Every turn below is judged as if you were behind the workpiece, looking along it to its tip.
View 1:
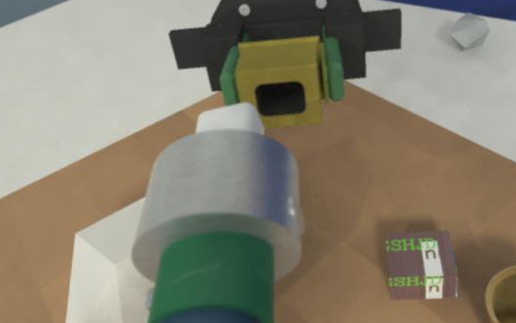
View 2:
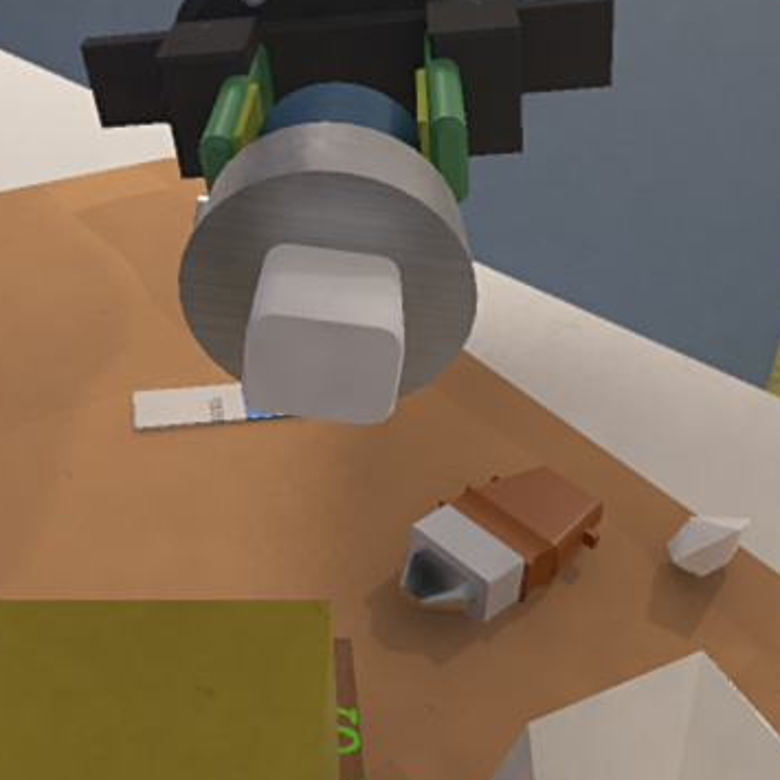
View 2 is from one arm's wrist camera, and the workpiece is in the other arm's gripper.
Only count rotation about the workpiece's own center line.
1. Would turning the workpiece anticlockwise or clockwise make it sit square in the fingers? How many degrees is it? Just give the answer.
clockwise, 13 degrees
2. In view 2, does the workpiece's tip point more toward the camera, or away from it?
toward
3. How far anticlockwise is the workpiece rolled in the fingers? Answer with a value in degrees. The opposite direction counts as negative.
13
